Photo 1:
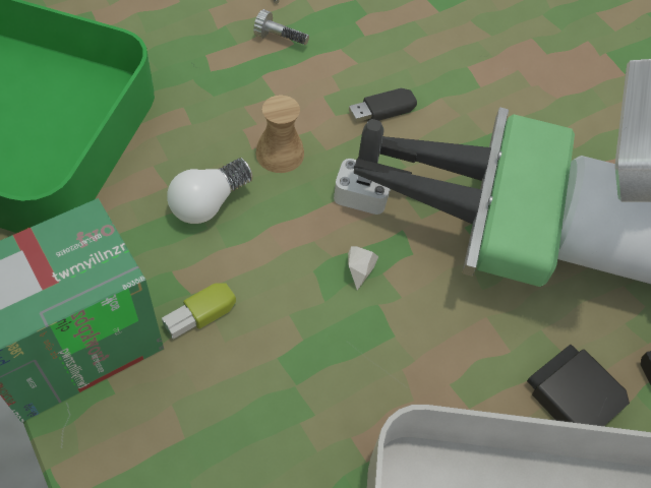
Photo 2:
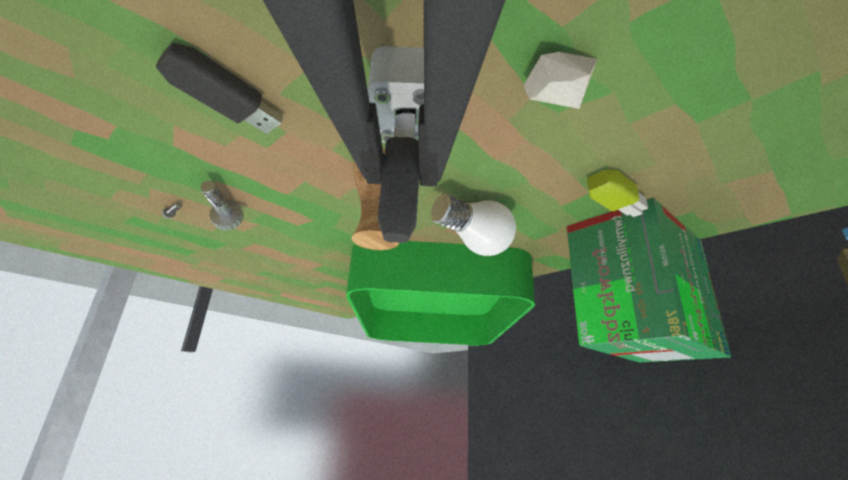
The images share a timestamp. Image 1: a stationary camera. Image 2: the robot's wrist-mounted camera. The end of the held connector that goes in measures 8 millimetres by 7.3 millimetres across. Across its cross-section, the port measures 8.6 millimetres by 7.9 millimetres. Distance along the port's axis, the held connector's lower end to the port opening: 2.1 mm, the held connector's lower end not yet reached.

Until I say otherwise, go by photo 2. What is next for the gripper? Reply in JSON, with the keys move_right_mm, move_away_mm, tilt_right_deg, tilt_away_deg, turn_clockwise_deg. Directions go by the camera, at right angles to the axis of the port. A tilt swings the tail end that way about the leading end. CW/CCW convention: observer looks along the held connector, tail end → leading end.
{"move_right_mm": 0.0, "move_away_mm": 0.1, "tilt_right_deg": 0, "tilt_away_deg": 0, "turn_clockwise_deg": 0}
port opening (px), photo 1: (364, 179)
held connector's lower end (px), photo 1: (365, 177)
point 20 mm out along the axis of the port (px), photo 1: (368, 159)
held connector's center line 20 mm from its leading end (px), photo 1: (368, 156)
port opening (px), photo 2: (406, 116)
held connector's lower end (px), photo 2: (405, 120)
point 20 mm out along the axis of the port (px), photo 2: (402, 160)
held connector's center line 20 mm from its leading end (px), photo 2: (401, 165)
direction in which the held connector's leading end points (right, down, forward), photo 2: [0.05, -0.91, 0.40]
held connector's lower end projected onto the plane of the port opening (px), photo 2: (406, 116)
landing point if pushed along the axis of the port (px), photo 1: (364, 179)
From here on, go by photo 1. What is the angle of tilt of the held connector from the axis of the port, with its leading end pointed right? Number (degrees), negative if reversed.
0
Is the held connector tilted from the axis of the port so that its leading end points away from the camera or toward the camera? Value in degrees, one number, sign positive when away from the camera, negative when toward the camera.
0
